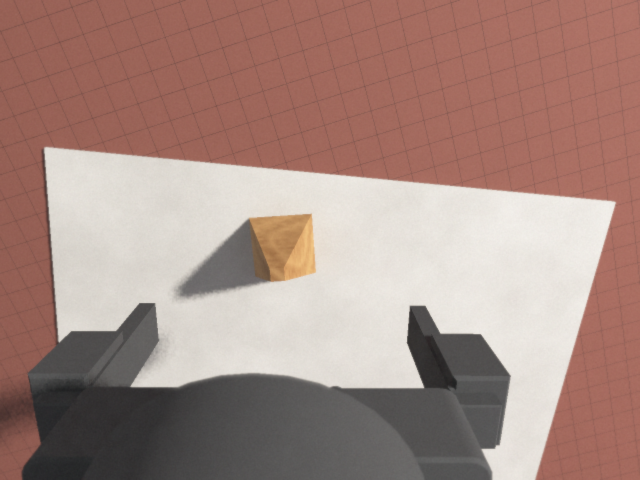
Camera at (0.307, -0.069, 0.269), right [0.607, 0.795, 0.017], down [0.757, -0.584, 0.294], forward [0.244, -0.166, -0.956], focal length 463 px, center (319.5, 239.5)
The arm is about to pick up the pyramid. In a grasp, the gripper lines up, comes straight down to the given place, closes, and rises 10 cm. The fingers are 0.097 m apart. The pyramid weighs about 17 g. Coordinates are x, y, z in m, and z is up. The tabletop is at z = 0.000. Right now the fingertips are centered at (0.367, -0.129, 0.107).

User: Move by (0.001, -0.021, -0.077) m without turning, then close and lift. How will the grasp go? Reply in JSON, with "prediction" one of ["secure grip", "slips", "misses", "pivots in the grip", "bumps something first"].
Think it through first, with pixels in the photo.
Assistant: Open fingertips: (175, 279) and (350, 280)
Their height above the table: 0.030 m
Way in: clear.
The fingers overlap it by 0.018 m from their tips.
Width at the pads: 0.018 m
Once gripped, the pads press on it about 20° from head-on.
Weight: about 17 g
Center of mass: (281, 253), 0.006 m horizontally from the middle of where it's gripped
The pads can hold that.
Answer: {"prediction": "secure grip"}
